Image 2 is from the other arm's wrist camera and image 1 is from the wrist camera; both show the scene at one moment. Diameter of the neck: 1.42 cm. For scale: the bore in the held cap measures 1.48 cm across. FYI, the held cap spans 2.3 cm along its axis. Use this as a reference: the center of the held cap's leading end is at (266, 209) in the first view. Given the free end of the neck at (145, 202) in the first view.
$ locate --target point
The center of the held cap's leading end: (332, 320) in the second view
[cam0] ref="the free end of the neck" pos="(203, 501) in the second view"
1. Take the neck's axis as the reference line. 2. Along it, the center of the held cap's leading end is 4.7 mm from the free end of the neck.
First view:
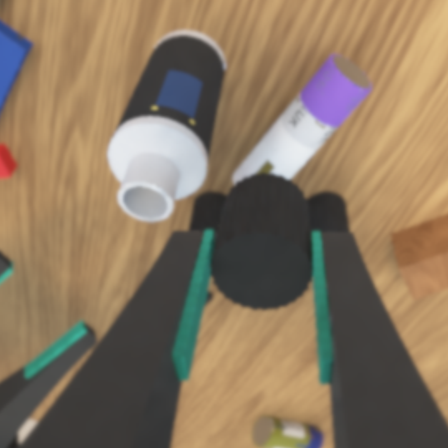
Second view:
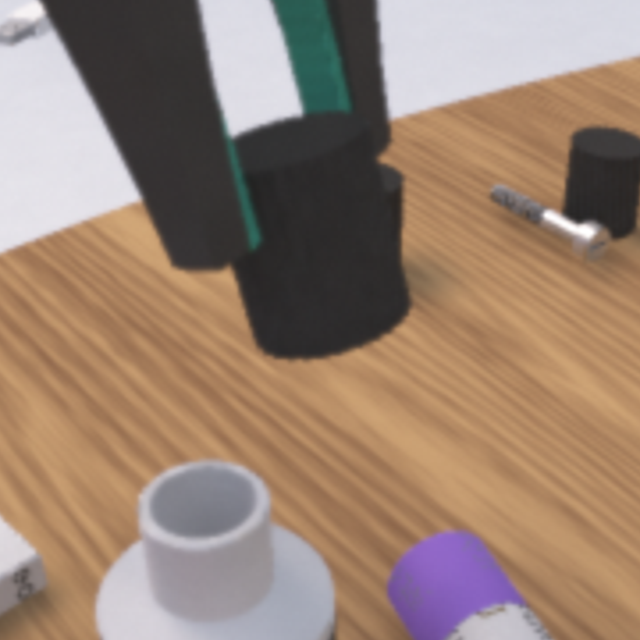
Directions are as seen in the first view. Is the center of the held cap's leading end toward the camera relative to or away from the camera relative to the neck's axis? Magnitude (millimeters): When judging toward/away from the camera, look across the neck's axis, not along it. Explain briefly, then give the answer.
The first view: leading end at (266, 209), neck at (145, 202)
The second view: leading end at (332, 320), neck at (203, 501)
Let g be the gap along the axis, d the offset away from the first view's camera, and s the offset to the right in the first view
s ≈ 28.8 mm
In the first view it looks -6.1 mm out along the axis: 0.75 g + 0.66 d - 0.11 s = -6.1
In the second view it looks 19.9 mm out along the axis: 0.76 g - 0.53 d + 0.38 s = 19.9
Solving: g = 4.8 mm, d = -9.9 mm
Answer: Toward, 9.9 mm
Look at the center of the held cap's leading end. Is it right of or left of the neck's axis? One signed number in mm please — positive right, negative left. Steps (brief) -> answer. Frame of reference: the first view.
Leading end at (266, 209), neck at (145, 202)
Gap along the axis ≈ 4.7 mm
Pushed straight on, it lands at (266, 195)
Its miss has a component of 119.3 px right
Scale that way ≈ 4.15 px/mm
Offset = 119.3 / 4.15 = 28.7 mm
Answer: 28.7
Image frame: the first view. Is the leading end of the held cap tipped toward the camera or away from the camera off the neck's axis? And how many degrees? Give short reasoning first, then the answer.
If it were straight, the held cap would be seen about 47° from end-on
It's seen about 32° from end-on
Its tail end leans 47 - 32 = 15° toward the camera, so its leading end points away from the camera
Answer: Away, 15°
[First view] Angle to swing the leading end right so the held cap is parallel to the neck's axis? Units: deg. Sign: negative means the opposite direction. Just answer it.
-4
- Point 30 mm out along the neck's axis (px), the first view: (117, 304)
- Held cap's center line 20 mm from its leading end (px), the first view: (261, 262)
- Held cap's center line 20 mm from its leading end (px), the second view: (291, 168)
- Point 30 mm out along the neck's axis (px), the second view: (178, 257)
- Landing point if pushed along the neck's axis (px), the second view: (332, 352)
